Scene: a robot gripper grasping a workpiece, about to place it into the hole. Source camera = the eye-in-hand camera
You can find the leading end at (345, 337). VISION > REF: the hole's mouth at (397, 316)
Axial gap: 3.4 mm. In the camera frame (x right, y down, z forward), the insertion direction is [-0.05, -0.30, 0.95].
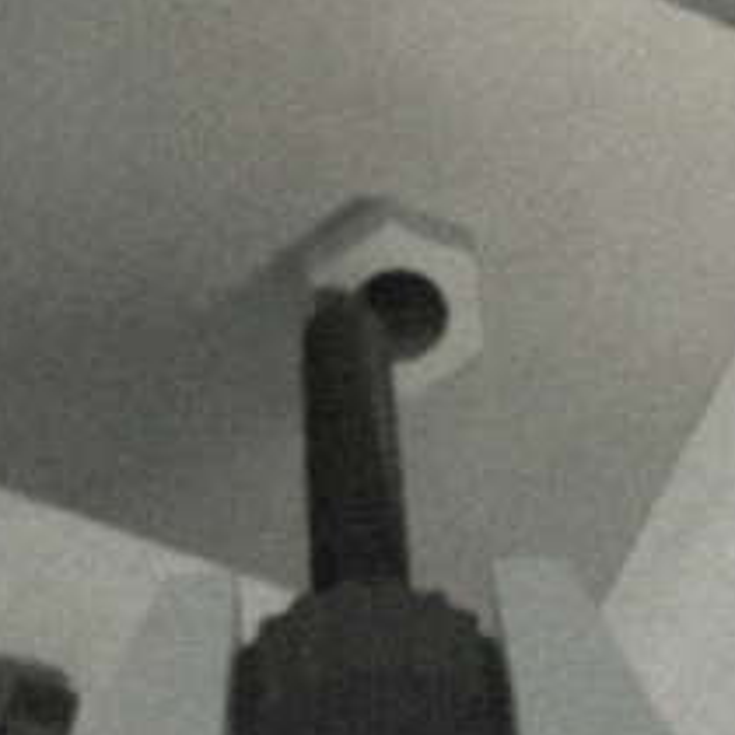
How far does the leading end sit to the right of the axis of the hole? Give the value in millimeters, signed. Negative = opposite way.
-5
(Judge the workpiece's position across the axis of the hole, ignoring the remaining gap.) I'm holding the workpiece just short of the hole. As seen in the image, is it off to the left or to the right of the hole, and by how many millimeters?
To the left, 5 mm
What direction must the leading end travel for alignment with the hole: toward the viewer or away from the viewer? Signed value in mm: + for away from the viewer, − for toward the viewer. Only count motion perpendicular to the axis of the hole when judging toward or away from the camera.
0
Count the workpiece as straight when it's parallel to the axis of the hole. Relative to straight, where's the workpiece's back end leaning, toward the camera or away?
It's leaning away from the camera.
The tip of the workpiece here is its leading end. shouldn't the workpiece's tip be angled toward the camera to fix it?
no
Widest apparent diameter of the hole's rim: 103 px
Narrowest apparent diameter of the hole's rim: 94 px
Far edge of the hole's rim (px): (400, 363)
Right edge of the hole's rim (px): (449, 313)
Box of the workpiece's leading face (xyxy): [302, 302, 387, 371]
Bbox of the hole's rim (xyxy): [346, 267, 449, 363]
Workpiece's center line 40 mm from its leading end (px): (366, 676)
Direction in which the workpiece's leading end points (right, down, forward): [-0.08, -0.50, 0.86]
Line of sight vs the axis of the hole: 23°
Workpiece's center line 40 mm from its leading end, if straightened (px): (349, 574)
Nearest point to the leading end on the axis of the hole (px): (399, 330)
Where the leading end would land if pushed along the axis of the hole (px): (344, 322)
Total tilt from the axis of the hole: 13°
